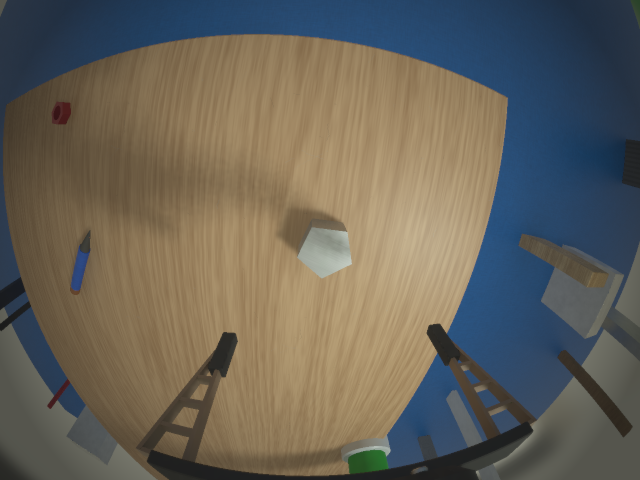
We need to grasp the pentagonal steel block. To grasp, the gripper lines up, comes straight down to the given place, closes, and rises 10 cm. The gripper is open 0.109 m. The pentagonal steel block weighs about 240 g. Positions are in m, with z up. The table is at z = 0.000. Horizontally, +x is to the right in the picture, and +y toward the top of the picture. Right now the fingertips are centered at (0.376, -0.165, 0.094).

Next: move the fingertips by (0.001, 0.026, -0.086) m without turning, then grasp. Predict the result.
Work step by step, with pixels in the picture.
Open fingertips: (261, 242) and (393, 239)
Their height above the table: 0.008 m
Way in: clear.
The fingers overlap it by 0.019 m from their tips.
Width at the pads: 0.037 m
Once gripped, the pads press on it about 20° from head-on.
Weight: about 240 g
Center of mass: (325, 246), 0.002 m horizontally from the middle of where it's gripped
The pads can hold that.
Answer: It's held firmly, and lifts cleanly.

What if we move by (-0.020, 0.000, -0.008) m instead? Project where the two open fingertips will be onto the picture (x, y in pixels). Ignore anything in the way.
(209, 325) and (391, 324)

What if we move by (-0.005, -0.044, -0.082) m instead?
(262, 315) and (379, 311)
